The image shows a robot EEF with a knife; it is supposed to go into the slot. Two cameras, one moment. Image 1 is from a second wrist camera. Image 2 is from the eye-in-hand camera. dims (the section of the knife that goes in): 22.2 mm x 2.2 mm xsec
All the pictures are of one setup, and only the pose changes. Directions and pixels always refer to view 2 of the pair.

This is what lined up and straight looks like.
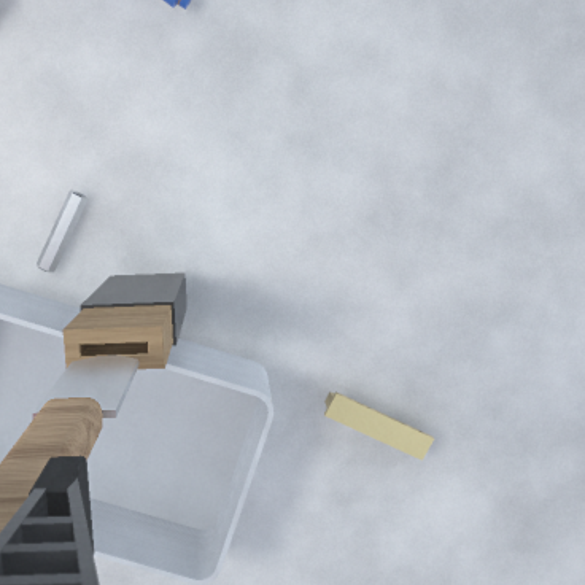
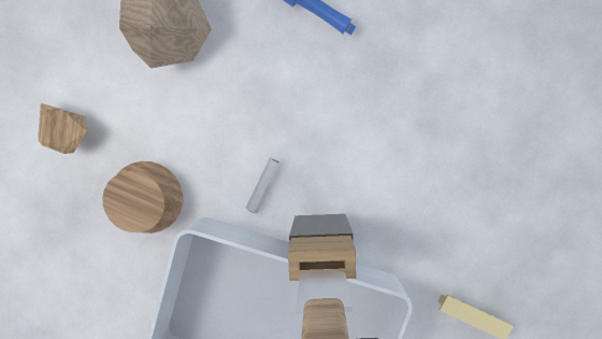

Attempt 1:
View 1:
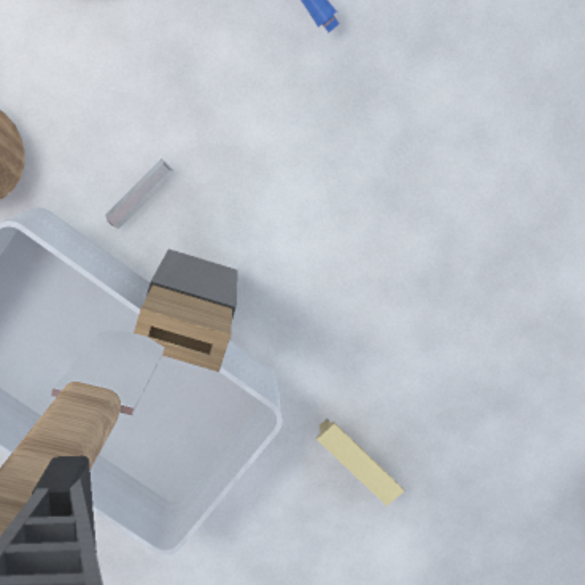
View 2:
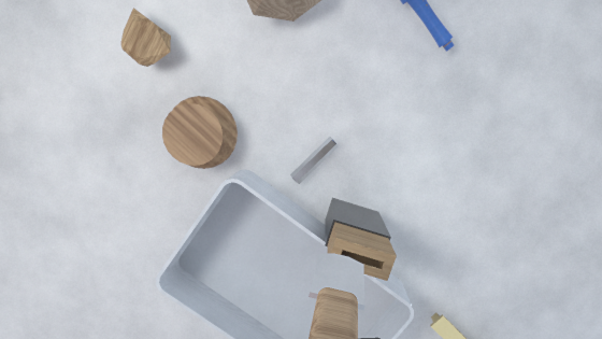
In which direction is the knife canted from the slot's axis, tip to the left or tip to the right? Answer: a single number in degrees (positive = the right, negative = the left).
3

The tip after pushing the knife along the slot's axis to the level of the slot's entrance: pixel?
(340, 241)

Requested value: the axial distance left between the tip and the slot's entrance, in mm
27.1 mm

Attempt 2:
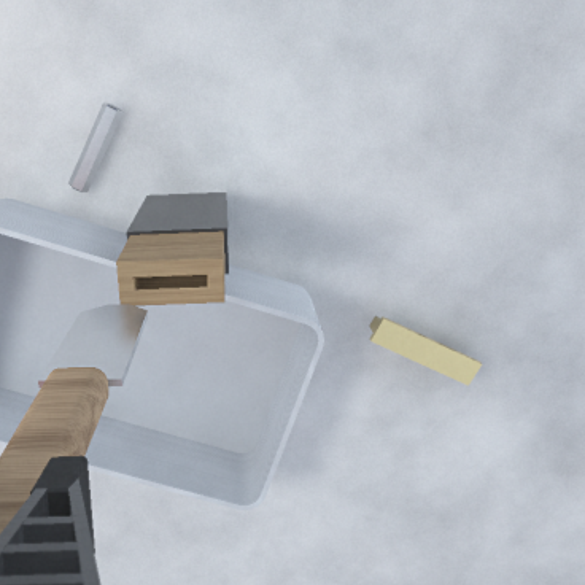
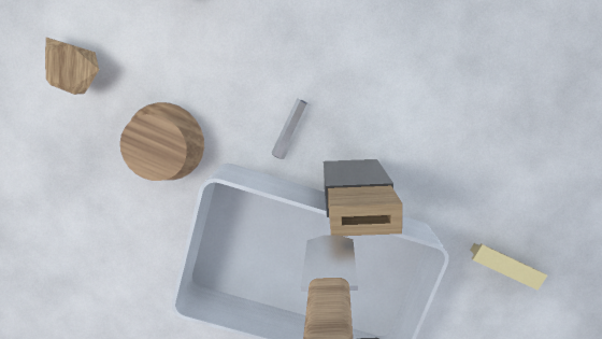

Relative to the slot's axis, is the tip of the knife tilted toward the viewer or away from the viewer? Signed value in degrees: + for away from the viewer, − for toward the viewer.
-1

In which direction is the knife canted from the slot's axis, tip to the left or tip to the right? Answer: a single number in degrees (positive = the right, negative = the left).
2

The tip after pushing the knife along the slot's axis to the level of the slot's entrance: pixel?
(330, 235)

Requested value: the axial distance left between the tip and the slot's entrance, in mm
0.7 mm
